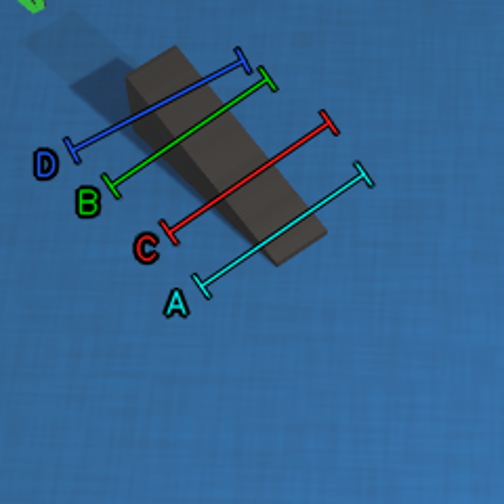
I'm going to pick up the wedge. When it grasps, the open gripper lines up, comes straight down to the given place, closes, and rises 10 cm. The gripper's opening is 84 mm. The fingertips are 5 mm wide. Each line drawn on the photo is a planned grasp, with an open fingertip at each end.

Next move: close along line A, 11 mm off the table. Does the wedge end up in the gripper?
No.
